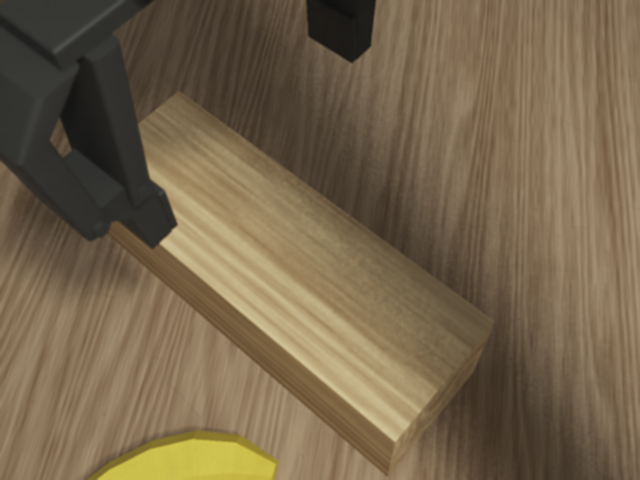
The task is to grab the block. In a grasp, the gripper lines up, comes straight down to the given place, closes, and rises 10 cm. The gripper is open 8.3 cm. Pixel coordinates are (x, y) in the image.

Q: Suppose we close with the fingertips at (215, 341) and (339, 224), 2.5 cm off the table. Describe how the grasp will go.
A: It's held firmly, and lifts cleanly.
